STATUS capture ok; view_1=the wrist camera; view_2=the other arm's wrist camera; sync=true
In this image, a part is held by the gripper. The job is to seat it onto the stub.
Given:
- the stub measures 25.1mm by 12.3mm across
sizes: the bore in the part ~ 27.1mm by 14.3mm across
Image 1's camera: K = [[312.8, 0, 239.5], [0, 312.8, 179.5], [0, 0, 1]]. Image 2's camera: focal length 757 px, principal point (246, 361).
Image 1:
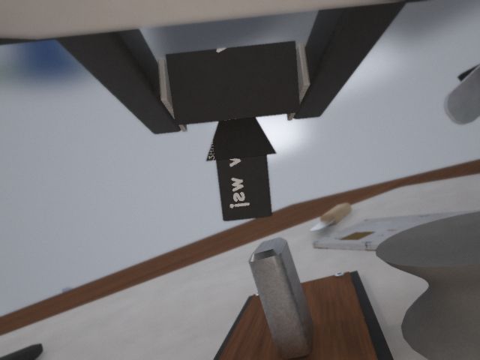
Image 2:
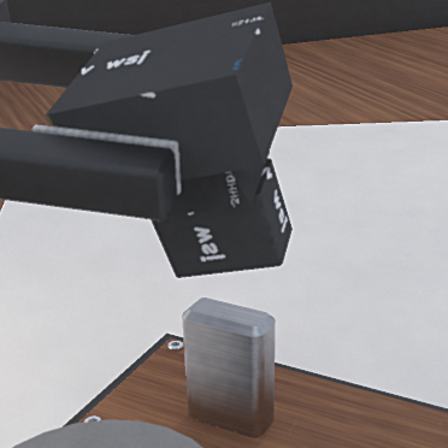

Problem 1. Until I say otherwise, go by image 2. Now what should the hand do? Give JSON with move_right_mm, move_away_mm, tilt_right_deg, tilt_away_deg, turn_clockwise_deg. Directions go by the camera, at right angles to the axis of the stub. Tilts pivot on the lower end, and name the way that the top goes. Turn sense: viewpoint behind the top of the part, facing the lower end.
{"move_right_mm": -2.0, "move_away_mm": -3.0, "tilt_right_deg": 17, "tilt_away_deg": 8, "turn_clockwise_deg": 13}

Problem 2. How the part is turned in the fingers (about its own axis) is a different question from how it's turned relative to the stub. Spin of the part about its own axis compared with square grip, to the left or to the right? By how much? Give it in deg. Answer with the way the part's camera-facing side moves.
0°
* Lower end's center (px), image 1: (245, 207)
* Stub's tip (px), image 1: (267, 244)
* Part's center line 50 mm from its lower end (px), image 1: (231, 71)
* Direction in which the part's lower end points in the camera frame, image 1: [0.10, 0.98, 0.19]
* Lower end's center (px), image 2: (234, 253)
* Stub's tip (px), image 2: (228, 311)
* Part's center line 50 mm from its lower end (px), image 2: (167, 71)
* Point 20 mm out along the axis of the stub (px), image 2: (226, 243)
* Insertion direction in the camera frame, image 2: [0.01, 0.83, 0.55]
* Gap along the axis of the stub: 15.9 mm
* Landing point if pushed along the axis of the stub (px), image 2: (235, 305)
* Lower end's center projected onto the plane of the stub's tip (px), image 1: (258, 247)

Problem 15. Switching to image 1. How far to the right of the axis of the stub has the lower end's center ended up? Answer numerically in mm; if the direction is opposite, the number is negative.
-3.4

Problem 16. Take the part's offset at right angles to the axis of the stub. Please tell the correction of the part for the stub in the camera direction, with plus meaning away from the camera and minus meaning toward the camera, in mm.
-1.1 mm

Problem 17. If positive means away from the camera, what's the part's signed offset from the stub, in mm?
+1.1 mm
